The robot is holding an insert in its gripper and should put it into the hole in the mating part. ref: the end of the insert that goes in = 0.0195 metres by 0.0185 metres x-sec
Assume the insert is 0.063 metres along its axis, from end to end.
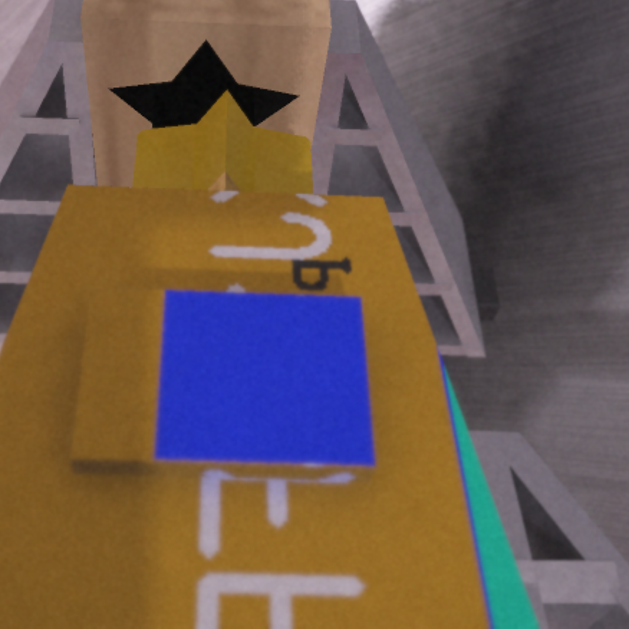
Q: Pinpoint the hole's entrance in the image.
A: (203, 114)
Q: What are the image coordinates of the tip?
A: (223, 151)
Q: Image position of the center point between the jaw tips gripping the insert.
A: (189, 451)
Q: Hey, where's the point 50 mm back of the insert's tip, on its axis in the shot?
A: (213, 587)
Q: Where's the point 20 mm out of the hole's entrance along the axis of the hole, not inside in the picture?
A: (199, 246)
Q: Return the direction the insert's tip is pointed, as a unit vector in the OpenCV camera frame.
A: [0.00, -0.79, 0.61]
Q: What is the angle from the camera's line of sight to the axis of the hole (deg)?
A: 46°
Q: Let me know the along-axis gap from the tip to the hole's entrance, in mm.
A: 7.6 mm
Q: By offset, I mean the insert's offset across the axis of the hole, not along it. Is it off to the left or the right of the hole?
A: right
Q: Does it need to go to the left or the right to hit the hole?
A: left
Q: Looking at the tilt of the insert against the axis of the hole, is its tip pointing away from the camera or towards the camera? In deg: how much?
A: Away, 1°
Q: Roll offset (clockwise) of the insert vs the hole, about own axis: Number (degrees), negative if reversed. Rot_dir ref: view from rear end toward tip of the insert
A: 0
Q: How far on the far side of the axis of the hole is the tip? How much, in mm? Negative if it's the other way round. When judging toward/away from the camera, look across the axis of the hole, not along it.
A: -1.7
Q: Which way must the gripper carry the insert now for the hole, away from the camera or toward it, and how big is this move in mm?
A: Away from the camera, 1.7 mm.
